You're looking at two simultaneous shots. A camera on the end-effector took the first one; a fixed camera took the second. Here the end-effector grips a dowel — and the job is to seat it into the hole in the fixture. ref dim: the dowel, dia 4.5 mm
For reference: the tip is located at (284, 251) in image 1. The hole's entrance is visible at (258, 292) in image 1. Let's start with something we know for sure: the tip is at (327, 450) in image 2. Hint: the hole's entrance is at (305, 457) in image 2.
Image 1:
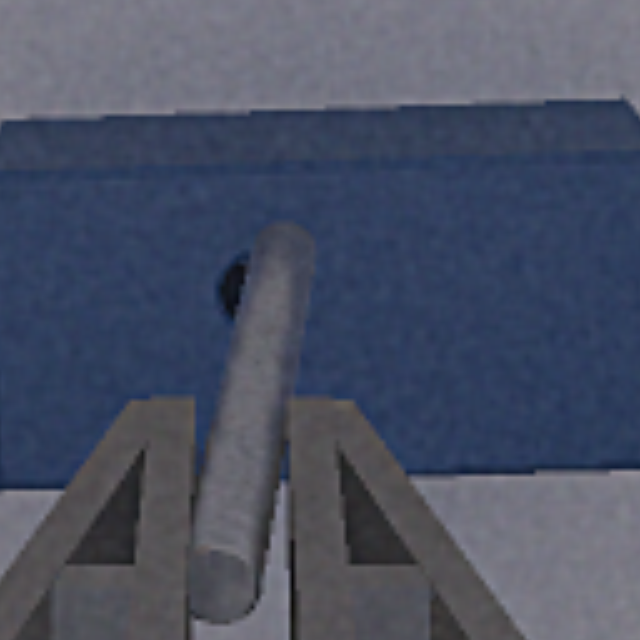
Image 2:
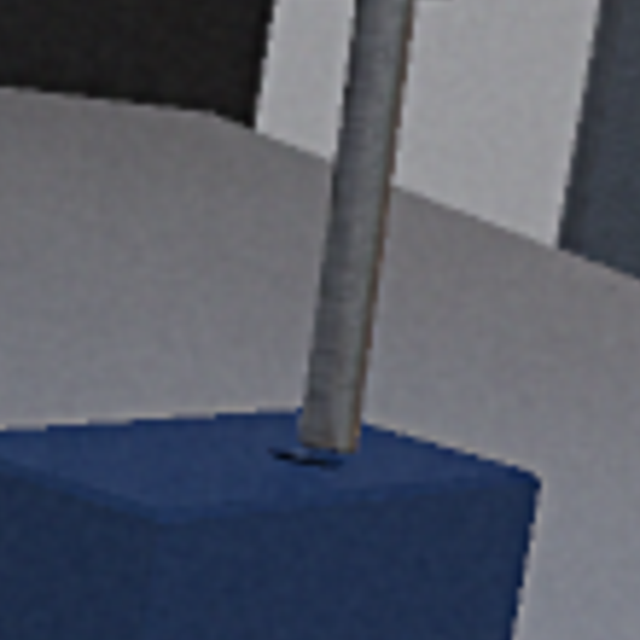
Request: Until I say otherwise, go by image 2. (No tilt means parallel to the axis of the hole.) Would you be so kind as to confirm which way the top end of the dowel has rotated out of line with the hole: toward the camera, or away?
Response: Away

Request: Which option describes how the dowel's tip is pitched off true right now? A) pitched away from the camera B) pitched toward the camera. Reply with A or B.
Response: B

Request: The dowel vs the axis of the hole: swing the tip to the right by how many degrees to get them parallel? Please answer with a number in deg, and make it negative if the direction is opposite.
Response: -2

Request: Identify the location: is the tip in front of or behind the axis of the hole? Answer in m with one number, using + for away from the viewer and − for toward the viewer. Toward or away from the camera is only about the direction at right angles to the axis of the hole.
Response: -0.0034

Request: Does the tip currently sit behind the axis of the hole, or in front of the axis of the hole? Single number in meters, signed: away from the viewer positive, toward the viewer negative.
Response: -0.0034

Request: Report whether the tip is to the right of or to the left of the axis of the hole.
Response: right

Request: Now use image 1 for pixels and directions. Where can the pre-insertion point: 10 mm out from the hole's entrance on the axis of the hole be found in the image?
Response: (258, 323)

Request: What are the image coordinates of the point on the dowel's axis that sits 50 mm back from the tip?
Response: (231, 515)

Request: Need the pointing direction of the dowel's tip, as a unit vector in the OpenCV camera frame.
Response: [0.07, -0.31, 0.95]

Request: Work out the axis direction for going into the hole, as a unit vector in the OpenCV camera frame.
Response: [0.00, -0.21, 0.98]

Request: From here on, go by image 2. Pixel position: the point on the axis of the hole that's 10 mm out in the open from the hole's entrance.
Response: (327, 326)

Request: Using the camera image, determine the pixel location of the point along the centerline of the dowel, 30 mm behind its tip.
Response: (380, 42)

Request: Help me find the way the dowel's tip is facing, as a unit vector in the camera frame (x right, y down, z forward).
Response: [-0.13, 0.99, 0.10]

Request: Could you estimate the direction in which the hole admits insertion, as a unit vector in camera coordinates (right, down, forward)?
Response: [-0.16, 0.96, 0.21]

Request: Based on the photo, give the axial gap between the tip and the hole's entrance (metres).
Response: 0.0014 m

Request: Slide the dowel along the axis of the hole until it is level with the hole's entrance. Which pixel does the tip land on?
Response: (323, 468)

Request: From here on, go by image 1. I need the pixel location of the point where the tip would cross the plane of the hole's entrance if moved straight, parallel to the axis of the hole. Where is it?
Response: (284, 247)
